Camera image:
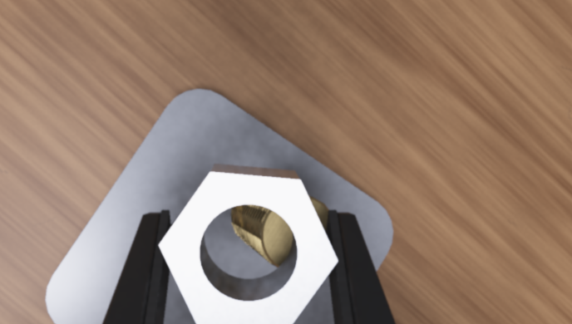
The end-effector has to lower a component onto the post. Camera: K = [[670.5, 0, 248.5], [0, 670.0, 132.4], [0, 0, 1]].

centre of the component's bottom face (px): [248, 235]
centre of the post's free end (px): [299, 234]
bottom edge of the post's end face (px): [300, 272]
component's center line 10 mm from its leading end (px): [248, 245]
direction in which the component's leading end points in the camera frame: [0.00, -0.06, 1.00]
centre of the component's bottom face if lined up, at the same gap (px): [305, 237]
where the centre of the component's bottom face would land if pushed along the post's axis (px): [244, 232]

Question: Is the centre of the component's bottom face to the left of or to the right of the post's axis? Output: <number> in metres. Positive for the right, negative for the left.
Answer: -0.0136

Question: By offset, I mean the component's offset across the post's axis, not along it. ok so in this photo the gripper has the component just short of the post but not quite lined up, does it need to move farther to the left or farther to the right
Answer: farther to the right

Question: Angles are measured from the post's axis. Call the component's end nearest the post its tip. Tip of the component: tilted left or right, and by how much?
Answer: Right by 9.8°

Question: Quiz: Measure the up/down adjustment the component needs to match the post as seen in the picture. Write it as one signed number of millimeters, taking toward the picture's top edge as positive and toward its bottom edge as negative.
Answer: -0.9 mm

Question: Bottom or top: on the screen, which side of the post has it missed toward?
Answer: top

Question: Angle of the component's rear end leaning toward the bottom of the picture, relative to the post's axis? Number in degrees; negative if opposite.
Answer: 4.9
